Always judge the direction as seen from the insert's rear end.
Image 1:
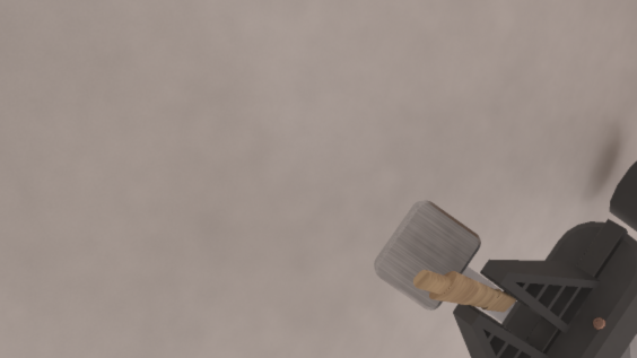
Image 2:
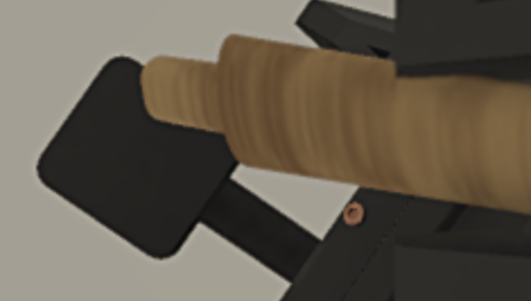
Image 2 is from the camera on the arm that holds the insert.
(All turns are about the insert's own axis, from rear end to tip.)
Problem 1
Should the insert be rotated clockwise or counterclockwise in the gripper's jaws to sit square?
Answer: clockwise
